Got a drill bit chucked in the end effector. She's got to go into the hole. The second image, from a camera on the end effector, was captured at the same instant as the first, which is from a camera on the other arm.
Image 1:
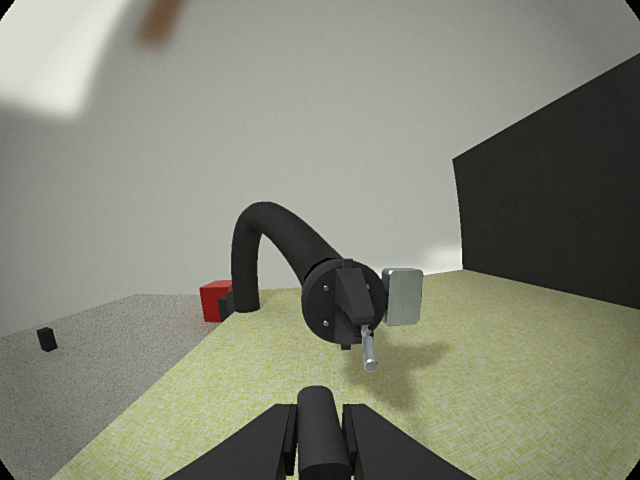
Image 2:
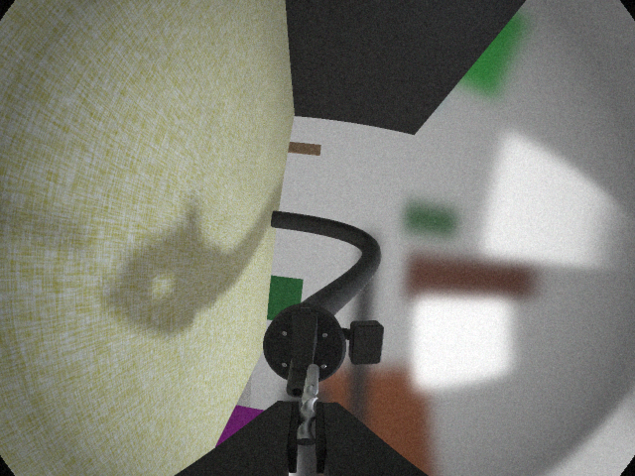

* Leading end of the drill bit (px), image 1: [371, 366]
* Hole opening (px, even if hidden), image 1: [314, 403]
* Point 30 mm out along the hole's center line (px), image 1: [310, 369]
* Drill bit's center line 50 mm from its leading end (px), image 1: [366, 332]
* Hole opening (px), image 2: [296, 392]
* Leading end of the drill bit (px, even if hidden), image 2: [313, 368]
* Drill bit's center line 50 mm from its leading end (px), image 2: [309, 405]
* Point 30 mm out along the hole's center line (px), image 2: [293, 420]
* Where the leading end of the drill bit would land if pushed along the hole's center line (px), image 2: [313, 359]
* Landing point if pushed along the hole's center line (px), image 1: [378, 378]
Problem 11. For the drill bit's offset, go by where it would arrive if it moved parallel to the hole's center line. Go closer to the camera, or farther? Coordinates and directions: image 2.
Farther.
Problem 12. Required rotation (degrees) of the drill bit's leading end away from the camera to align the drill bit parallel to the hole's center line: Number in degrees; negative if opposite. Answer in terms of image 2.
-12
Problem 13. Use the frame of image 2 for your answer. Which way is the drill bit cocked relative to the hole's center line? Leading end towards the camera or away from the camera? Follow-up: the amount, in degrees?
Away, 12 degrees
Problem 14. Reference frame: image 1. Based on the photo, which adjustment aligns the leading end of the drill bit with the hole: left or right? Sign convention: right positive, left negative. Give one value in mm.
-28.9
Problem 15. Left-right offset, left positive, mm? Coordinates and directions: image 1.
-28.9 mm
